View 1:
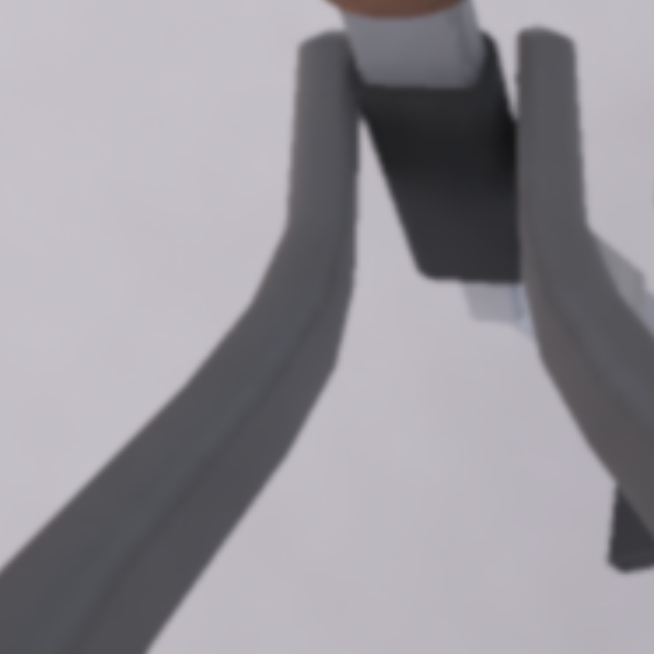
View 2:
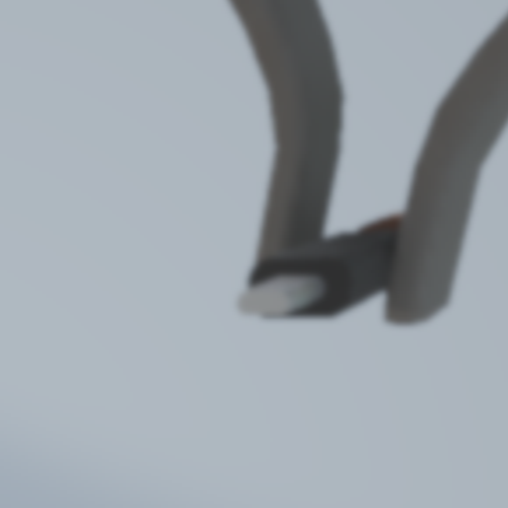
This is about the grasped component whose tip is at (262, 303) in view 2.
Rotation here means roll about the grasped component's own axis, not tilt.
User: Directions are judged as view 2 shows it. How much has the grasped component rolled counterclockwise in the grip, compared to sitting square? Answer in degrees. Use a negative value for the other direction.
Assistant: 10
